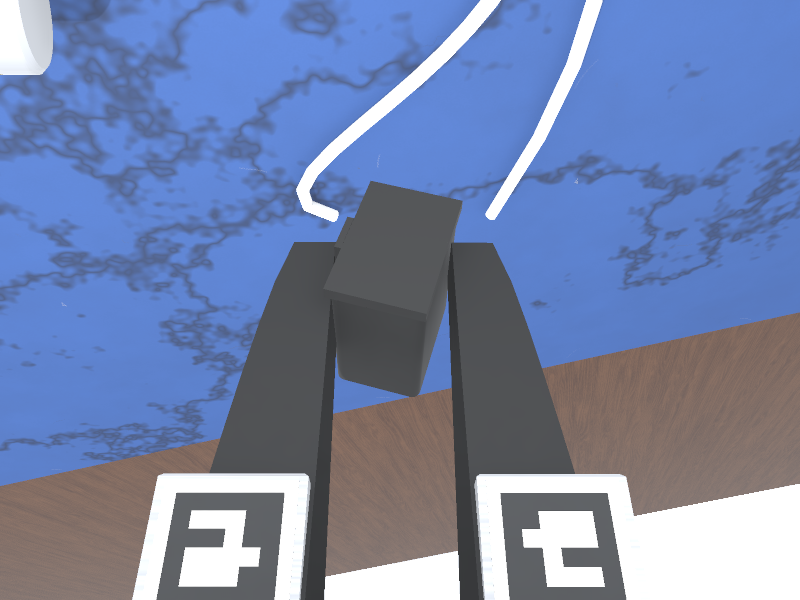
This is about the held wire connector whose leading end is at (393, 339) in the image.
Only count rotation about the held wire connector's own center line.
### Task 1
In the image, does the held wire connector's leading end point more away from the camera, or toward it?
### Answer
Away
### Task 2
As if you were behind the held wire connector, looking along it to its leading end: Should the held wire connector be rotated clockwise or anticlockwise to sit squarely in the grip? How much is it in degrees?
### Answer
16° anticlockwise
